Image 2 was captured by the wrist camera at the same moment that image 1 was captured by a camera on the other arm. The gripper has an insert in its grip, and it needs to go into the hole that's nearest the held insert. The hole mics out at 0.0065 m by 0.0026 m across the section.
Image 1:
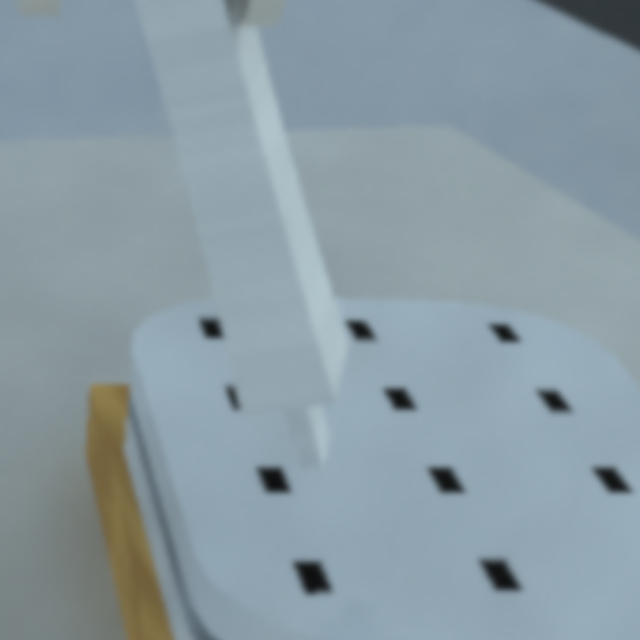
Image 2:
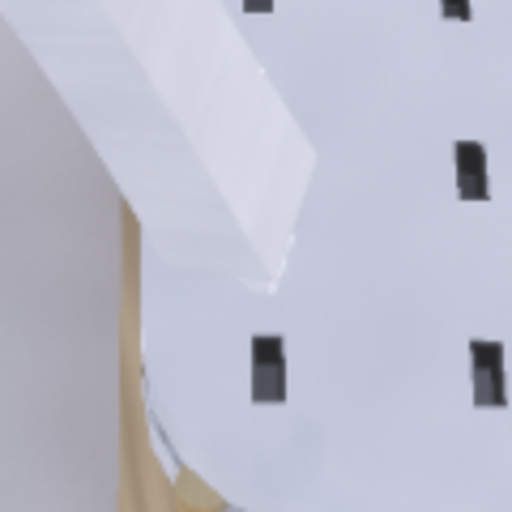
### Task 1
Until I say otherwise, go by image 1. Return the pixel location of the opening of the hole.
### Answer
(312, 577)
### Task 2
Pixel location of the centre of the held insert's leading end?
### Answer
(315, 453)
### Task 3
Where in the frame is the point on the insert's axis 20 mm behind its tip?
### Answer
(267, 274)
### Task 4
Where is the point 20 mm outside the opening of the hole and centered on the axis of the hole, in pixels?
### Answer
(333, 390)
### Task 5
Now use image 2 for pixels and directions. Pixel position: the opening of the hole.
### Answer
(268, 368)
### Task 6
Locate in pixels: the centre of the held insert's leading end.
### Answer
(273, 262)
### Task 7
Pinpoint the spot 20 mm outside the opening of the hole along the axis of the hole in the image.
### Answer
(281, 248)
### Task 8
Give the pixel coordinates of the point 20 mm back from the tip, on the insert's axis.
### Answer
(194, 133)
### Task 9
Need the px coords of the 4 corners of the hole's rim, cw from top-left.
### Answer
(252, 336), (282, 336), (284, 401), (253, 400)
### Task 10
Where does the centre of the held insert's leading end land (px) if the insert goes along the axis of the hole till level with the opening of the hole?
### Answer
(266, 330)
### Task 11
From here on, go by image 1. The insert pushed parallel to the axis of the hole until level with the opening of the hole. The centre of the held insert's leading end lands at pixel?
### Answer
(304, 558)
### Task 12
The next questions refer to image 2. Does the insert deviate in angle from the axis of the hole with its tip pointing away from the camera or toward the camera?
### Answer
away
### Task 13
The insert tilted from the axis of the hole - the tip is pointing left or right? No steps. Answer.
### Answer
right
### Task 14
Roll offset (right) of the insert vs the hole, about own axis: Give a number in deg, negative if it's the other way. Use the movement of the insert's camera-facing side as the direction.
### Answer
-19
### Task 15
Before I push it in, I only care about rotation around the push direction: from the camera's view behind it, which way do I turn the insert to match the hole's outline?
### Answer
Counterclockwise
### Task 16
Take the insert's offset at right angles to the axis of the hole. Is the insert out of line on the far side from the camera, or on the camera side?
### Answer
On the far side from the camera, 3.8 mm.
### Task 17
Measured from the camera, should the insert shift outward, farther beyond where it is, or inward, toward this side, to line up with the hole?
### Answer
Inward
